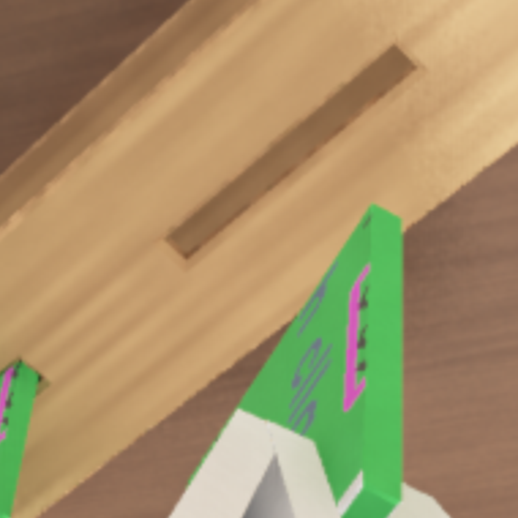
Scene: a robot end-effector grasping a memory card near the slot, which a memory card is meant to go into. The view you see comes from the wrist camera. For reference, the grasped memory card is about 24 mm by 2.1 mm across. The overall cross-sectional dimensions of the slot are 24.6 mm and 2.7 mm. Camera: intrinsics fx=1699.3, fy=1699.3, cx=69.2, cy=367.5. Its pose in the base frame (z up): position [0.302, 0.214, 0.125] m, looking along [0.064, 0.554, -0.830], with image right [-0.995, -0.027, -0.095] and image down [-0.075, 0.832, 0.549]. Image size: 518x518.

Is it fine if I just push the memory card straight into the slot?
Not yet. Swing the memory card's back end 3.8° to the right and 4.3° further from the camera, pivoting on its leading end. Turn it 18.0° clockwise, as seen from its back end. Then slide it straight in.
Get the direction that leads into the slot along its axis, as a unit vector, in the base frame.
[0.00, 0.00, -1.00]
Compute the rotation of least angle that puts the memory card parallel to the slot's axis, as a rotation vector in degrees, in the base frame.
[-4, -4, 0]
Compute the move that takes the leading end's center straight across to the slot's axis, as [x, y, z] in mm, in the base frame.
[0.0, 0.0, 0.0]
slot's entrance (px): (285, 160)
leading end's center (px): (289, 354)
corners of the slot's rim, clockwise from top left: (162, 243), (394, 46), (418, 71), (185, 264)
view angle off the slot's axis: 26.4°
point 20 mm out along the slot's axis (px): (288, 289)
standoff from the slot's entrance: 28.3 mm
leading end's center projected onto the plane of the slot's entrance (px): (285, 160)
